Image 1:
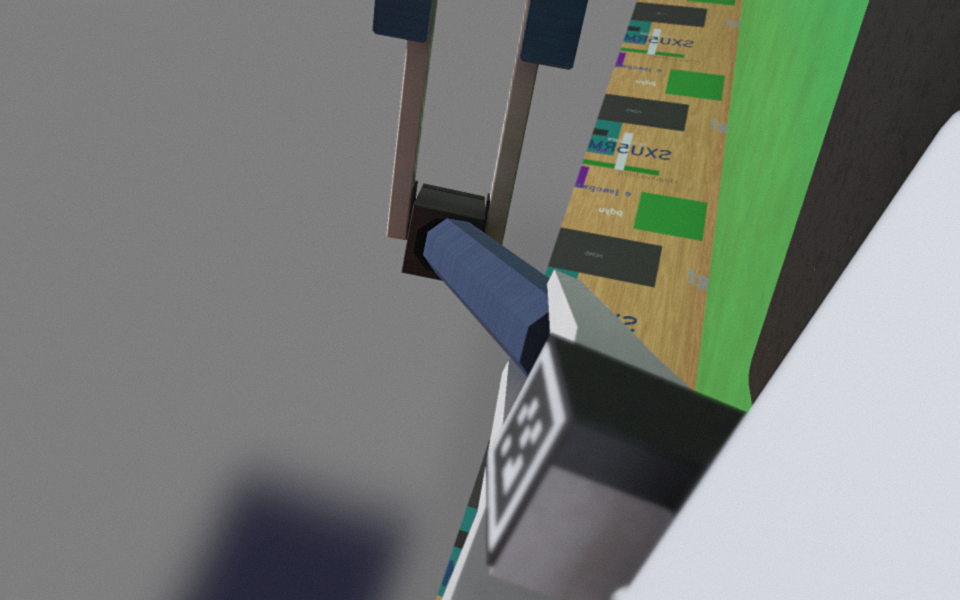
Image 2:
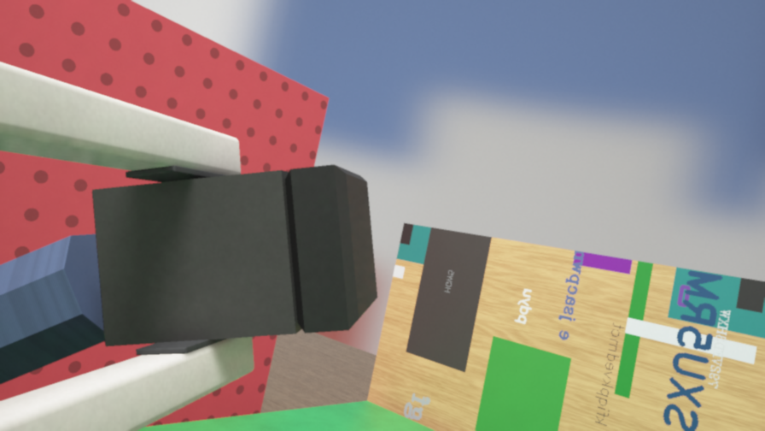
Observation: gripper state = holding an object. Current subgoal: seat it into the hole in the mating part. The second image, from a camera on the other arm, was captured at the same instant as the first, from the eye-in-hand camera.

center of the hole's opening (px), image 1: (442, 246)
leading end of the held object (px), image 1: (452, 247)
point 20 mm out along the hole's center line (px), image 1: (439, 262)
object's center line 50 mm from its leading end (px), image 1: (497, 288)
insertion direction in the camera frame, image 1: [0.00, -0.36, 0.93]
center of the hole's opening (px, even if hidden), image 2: (140, 261)
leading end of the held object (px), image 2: (103, 283)
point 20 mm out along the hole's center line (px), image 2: (45, 269)
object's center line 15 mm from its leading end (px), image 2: (32, 313)
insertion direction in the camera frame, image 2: [0.99, -0.09, -0.12]
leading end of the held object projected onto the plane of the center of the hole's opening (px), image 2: (135, 281)
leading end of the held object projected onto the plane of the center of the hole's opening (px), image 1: (453, 242)
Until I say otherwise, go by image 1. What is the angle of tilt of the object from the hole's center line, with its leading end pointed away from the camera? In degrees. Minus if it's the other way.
5.2
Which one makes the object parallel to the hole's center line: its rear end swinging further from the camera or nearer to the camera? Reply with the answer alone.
further
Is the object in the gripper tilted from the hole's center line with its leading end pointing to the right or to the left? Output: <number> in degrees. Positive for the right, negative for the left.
-17.4
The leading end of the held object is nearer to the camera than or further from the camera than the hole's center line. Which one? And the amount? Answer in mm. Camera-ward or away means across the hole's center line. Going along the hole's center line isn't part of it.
nearer, 2.3 mm
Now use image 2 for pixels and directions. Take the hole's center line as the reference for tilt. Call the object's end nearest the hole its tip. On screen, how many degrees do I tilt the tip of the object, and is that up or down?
17.5°, down
